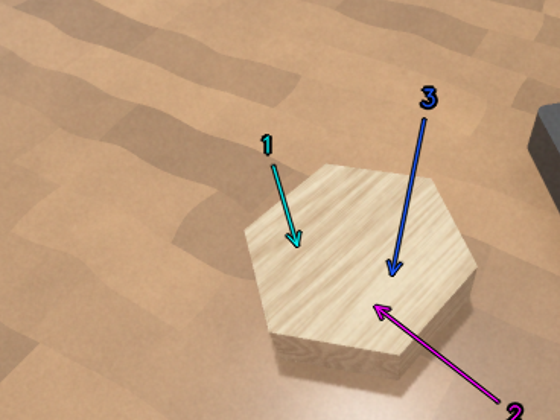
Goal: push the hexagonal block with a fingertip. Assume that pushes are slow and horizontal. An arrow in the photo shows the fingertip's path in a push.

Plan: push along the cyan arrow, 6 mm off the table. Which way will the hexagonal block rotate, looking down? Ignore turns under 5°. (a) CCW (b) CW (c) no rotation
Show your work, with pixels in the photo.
The push goes from (273, 166) to (297, 245).
In the photo, it goes mostly down.
The center of mass is at (359, 264). Projected to the push's height, it's at (359, 270).
The push's line passes left of the center of mass.
Pushing down, left of the center of mass, turns it counterclockwise.
Answer: a
